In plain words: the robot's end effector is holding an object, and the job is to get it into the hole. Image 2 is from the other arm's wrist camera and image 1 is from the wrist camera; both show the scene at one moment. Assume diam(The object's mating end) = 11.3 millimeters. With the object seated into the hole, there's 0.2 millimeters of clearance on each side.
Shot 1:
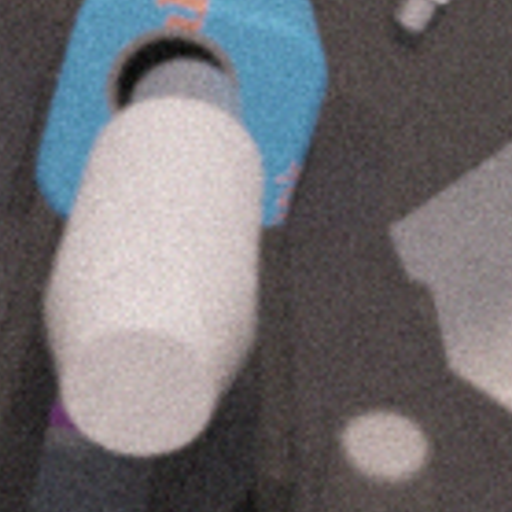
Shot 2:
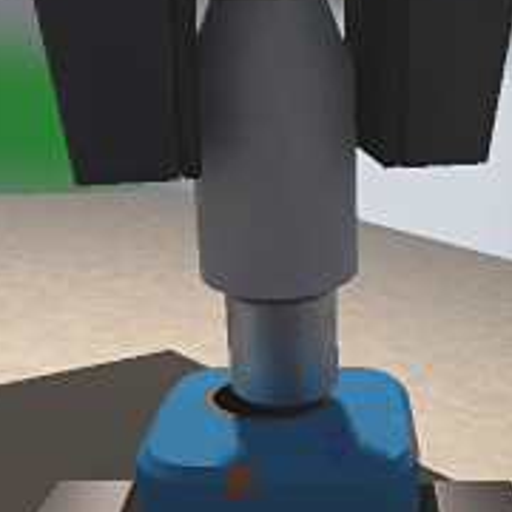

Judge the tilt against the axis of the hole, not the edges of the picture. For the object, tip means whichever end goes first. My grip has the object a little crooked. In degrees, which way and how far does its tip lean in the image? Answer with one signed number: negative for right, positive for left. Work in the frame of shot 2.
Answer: -2°

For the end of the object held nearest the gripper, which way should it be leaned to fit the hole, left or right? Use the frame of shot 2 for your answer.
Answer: right

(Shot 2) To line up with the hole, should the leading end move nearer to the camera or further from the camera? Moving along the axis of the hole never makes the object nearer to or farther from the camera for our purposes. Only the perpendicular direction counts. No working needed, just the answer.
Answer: Further

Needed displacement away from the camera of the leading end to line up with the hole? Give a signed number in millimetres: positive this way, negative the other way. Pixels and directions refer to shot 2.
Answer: +0.8

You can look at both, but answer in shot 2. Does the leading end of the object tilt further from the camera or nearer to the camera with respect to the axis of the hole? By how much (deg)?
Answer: 7° further

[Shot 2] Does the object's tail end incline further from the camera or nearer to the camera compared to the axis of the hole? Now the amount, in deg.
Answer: 7° nearer

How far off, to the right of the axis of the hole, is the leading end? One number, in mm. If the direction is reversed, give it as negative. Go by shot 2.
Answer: +1.8
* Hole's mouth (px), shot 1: [172, 91]
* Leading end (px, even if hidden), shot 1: [188, 103]
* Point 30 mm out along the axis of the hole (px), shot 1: [155, 233]
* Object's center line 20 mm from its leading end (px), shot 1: [168, 215]
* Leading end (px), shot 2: [285, 393]
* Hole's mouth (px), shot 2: [268, 395]
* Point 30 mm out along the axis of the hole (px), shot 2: [263, 112]
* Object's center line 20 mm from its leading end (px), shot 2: [277, 212]
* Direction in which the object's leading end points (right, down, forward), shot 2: [0.02, 0.95, 0.31]
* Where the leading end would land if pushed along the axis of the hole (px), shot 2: [285, 398]
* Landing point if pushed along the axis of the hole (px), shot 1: [188, 101]
